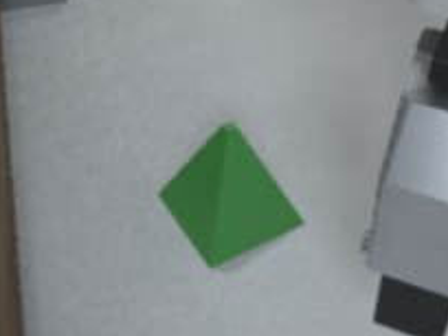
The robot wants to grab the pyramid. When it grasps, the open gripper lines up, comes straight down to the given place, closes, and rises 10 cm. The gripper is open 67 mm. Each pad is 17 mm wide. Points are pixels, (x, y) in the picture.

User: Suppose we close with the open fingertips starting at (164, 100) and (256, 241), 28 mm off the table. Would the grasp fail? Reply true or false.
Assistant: false
